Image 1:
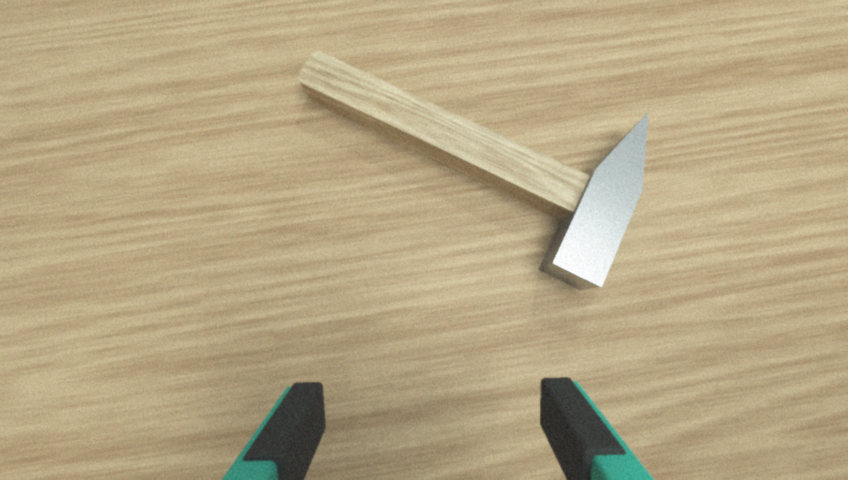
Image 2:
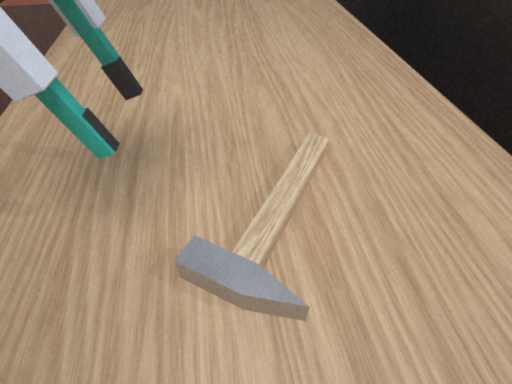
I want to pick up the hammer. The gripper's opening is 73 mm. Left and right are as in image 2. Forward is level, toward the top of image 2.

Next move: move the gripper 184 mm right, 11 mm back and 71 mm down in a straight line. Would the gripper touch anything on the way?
No.
